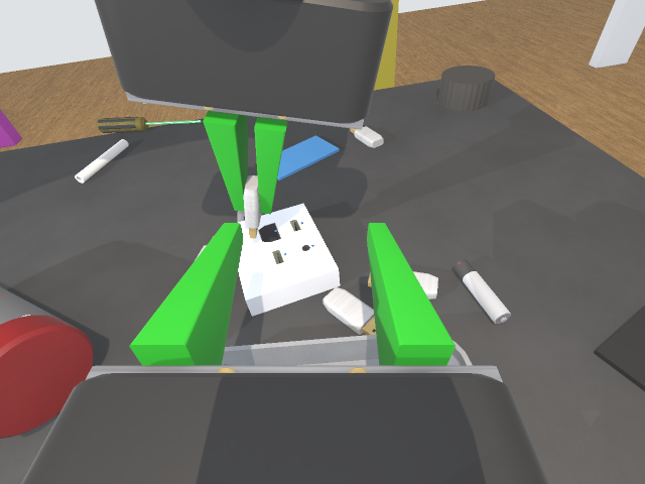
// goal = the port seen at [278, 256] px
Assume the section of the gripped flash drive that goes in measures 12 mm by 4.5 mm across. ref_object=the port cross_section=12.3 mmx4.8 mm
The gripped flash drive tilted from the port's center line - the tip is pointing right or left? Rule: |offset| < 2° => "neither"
Left
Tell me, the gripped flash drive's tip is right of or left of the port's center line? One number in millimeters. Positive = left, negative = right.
11
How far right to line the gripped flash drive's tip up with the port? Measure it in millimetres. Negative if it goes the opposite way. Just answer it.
11
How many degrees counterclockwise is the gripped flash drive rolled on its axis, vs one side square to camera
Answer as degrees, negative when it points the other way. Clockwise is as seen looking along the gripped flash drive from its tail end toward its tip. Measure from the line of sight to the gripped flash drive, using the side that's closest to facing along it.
-10
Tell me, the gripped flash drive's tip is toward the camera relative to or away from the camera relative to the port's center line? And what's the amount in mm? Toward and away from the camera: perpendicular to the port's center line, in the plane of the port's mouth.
Away, 20 mm
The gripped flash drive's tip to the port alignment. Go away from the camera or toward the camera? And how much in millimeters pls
Toward, 20 mm
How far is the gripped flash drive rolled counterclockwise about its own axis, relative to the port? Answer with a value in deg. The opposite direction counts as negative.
-21
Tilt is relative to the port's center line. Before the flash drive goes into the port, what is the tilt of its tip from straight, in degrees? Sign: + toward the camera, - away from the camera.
-7°
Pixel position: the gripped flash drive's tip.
[253, 232]
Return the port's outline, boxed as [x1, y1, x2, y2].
[272, 249, 283, 264]
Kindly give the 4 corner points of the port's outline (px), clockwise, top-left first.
[272, 252], [279, 249], [283, 262], [276, 264]
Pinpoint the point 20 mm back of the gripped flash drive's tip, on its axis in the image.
[253, 210]
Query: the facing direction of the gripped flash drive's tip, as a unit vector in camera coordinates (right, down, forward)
[-0.12, 0.66, 0.74]
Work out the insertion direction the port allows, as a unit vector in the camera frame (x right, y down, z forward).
[0.09, 0.71, 0.70]
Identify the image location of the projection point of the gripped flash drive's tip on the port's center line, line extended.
[275, 246]
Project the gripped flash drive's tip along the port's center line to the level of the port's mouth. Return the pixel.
[257, 242]
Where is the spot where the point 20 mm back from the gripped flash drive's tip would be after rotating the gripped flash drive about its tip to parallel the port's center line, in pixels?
[246, 209]
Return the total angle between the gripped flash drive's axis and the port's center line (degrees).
13°
